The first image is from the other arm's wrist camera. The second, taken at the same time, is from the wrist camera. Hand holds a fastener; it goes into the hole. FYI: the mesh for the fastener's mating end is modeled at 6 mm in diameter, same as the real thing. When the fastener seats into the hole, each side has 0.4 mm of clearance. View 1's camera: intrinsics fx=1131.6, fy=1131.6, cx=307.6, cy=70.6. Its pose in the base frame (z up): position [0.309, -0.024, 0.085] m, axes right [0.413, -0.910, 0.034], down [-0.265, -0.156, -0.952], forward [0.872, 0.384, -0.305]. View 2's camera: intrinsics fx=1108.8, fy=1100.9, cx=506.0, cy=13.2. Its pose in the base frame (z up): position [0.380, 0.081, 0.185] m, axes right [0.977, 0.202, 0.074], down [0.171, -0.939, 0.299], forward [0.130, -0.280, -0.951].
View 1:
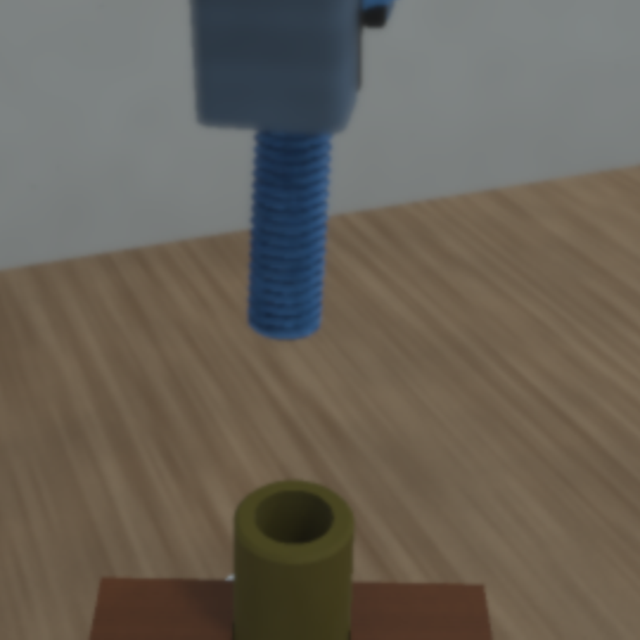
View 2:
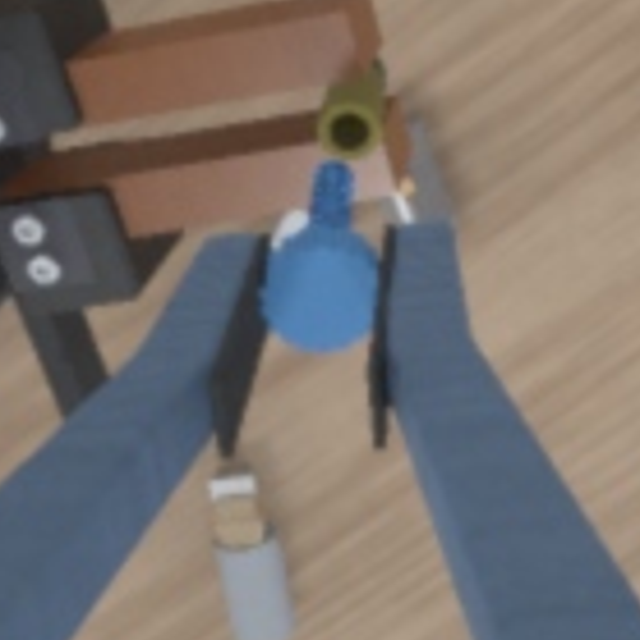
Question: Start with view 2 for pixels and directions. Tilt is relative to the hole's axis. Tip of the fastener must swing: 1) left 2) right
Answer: 2
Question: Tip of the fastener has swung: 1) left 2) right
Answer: 1
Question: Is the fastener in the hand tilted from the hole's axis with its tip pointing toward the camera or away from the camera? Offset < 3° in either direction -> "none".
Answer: none
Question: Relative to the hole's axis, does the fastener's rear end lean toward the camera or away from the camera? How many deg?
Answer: Away, 1°
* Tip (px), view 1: (283, 322)
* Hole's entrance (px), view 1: (294, 516)
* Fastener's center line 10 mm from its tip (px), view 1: (289, 204)
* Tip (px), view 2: (333, 177)
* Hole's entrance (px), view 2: (349, 132)
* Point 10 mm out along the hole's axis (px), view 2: (345, 157)
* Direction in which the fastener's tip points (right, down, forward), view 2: [-0.11, -0.31, 0.95]
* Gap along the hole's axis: 0.019 m
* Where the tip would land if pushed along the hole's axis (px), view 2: (343, 126)
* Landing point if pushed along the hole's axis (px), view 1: (280, 522)
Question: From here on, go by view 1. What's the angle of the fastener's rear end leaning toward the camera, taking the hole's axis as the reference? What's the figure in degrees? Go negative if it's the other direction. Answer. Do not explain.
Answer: -2
